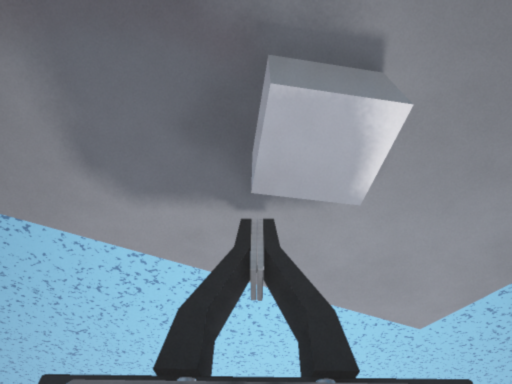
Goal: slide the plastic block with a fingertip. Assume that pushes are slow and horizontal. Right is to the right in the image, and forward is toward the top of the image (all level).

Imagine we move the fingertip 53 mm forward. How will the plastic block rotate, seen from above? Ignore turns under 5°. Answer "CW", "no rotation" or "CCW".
CW
